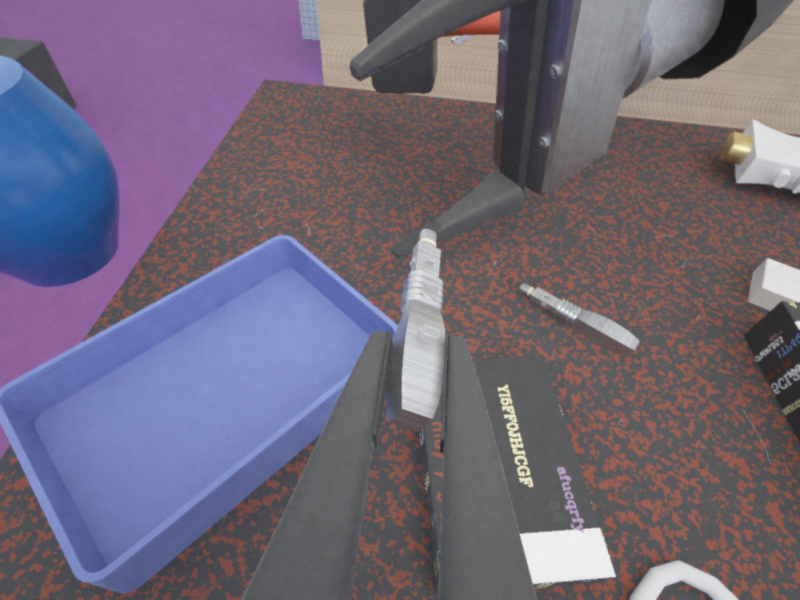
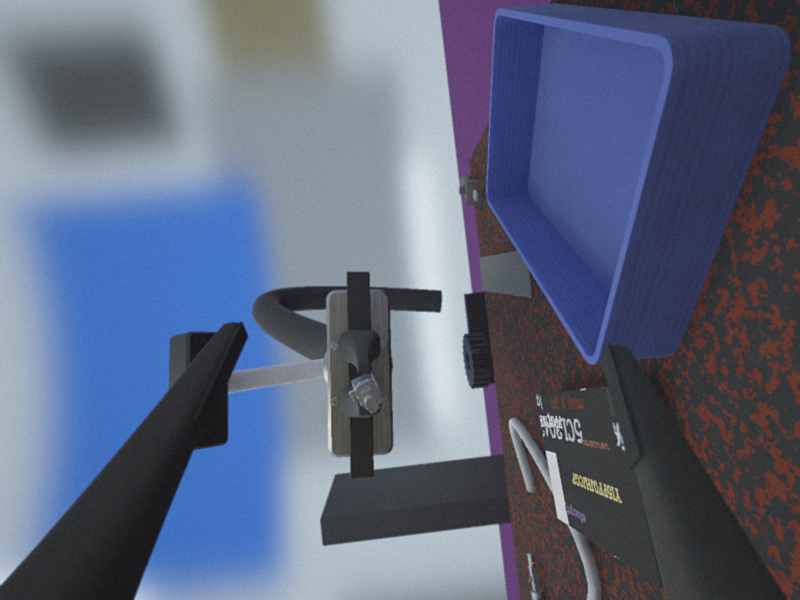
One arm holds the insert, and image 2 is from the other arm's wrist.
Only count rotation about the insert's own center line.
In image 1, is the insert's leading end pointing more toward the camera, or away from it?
Away

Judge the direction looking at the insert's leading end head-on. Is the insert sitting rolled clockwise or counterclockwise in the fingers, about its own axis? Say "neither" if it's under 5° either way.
Counterclockwise

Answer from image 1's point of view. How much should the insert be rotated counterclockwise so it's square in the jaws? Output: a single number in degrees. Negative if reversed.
26

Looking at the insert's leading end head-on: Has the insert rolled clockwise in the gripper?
No
